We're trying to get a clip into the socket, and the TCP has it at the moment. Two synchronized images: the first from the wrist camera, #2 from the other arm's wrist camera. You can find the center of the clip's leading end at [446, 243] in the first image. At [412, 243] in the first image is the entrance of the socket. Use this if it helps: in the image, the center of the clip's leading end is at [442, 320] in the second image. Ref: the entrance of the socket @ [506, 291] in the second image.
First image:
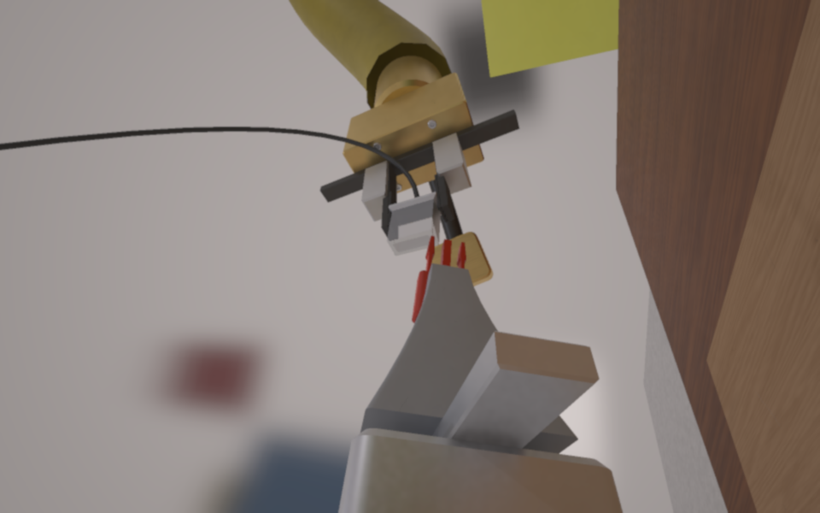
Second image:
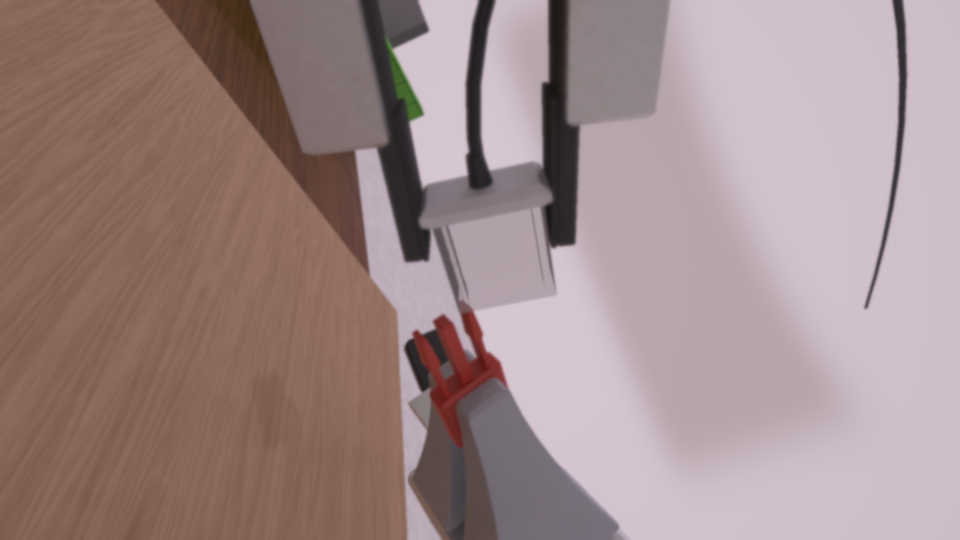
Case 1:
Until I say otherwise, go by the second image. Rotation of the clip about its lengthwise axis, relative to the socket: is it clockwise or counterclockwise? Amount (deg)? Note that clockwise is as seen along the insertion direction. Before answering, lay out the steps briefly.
Across its tip, its midline runs from [416, 338] to [467, 303]
Matched to the socket, that would run from [412, 326] to [472, 314]
So it's rolled about 33° clockwise
So: 33° clockwise

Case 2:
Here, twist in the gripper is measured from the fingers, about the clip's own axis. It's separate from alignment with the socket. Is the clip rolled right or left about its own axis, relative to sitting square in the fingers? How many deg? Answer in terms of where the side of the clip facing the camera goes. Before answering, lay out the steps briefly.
Across its tip, its midline runs from [416, 338] to [467, 303]
Square in the fingers, that would run from [416, 338] to [467, 303]
So it's rolled about 0°
So: 0°

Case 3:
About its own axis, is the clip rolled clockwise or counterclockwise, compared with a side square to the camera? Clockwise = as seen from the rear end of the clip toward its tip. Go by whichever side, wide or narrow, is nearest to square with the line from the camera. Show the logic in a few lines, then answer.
Across its tip, its midline runs from [416, 338] to [467, 303]
Square to the camera, that would run from [412, 332] to [471, 308]
So it's rolled about 17° clockwise
So: Clockwise

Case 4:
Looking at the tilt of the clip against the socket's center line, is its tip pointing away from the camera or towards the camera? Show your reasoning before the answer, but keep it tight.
Tip at [442, 320]
20 mm back along its center line: [463, 373]
If it were straight, that would be at [462, 375]
The difference has a component of 1.7 px away from the camera
At about 2.94 px/mm, that's 1.7 / 2.94 = 0.6 mm
Its rear end leans asin(0.6 / 20) = 2° that way, so its tip points towards the camera
So: Towards
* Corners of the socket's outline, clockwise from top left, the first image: [392, 244], [428, 234], [432, 243], [397, 252]
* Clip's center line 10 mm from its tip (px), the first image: [445, 259]
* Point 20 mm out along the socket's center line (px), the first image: [408, 276]
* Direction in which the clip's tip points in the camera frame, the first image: [0.11, -0.69, 0.72]
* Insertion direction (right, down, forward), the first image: [0.08, -0.71, 0.70]
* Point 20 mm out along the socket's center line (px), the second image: [519, 351]
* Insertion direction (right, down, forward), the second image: [-0.21, -0.78, -0.59]
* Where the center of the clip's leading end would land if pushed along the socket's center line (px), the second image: [436, 304]
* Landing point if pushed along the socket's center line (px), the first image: [446, 235]

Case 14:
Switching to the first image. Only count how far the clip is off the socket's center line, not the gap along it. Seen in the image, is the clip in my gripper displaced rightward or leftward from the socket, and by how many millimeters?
Rightward, 14.6 mm

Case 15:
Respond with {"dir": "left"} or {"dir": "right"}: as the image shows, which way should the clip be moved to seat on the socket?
{"dir": "left"}

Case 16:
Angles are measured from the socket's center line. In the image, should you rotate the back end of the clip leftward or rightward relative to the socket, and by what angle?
Rightward, 2°

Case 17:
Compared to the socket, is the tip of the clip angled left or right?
Right.
